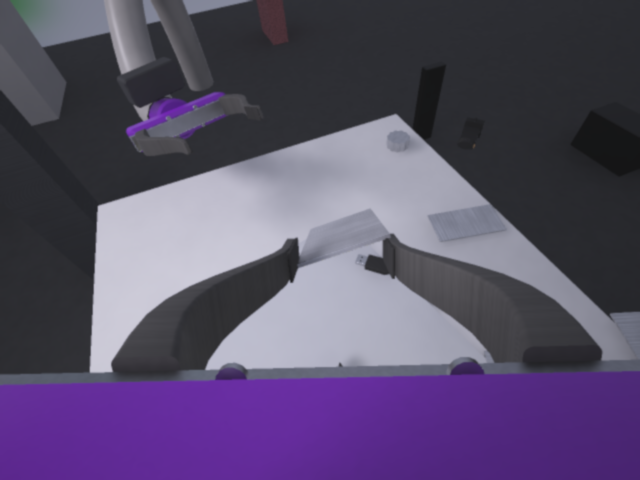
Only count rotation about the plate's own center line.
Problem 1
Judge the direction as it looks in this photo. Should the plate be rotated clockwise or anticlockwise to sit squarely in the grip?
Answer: Clockwise
